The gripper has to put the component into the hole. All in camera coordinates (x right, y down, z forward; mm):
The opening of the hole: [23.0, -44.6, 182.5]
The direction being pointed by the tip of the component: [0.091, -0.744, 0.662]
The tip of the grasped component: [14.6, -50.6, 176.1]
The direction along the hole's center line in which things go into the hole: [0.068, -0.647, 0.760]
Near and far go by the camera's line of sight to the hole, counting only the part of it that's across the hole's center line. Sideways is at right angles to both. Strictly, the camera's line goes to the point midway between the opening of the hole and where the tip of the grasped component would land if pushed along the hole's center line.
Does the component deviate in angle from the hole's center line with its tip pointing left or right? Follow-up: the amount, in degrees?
right, 2°

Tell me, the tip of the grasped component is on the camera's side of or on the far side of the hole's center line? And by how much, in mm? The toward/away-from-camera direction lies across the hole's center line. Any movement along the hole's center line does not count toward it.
camera's side, 9.4 mm

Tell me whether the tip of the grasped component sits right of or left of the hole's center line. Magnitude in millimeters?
left, 7.5 mm

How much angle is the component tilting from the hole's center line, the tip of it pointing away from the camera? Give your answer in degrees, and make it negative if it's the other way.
-8
